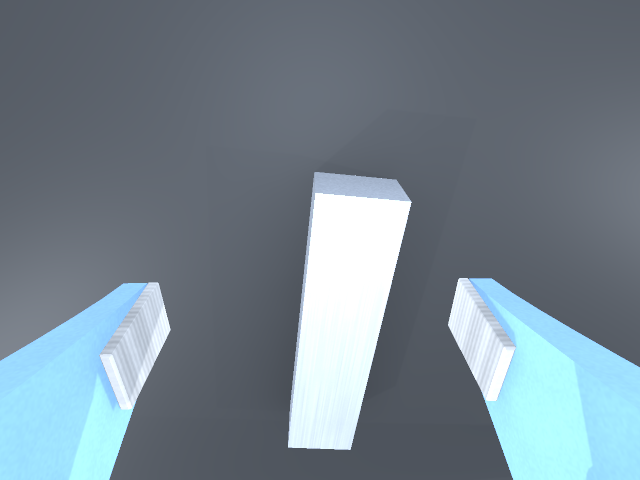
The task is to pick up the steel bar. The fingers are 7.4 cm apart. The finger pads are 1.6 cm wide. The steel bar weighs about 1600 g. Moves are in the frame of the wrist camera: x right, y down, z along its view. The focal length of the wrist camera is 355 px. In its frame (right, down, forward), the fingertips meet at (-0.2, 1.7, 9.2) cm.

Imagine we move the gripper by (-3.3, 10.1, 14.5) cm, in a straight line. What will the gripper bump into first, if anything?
The steel bar
